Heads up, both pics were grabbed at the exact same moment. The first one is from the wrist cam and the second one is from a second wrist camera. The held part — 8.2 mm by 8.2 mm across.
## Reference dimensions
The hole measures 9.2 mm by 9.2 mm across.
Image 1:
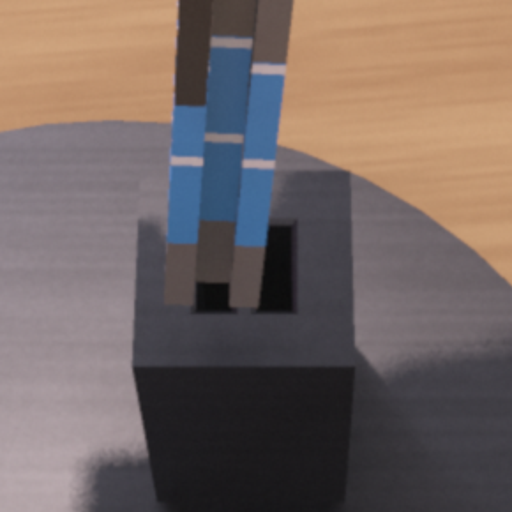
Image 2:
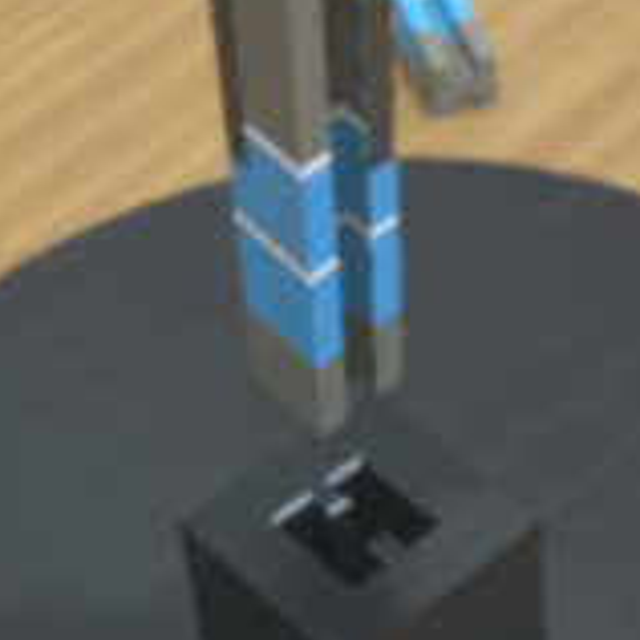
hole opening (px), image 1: (244, 265)
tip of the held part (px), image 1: (211, 267)
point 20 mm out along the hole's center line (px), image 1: (239, 162)
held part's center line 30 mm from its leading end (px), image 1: (230, 39)
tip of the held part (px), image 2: (327, 375)
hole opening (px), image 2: (357, 519)
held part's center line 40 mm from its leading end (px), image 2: (301, 18)
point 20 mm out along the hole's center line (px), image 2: (336, 340)
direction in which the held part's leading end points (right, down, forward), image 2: [0.06, 0.63, 0.77]
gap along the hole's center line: 10.6 mm
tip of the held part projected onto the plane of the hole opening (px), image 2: (338, 466)
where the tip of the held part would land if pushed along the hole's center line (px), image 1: (215, 317)

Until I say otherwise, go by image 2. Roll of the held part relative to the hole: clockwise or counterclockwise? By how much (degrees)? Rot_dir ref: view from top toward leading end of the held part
0°

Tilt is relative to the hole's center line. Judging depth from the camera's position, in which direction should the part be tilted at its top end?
Away from the camera's position

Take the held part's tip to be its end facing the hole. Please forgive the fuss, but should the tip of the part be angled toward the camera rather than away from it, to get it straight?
Yes

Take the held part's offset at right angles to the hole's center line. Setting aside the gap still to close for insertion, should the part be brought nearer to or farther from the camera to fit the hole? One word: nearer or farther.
nearer

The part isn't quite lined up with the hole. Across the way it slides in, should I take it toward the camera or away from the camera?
toward

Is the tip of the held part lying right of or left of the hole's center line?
left

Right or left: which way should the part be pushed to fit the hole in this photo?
It should be pushed to the right.

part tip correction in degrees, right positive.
2

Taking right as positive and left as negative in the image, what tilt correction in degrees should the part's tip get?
2°
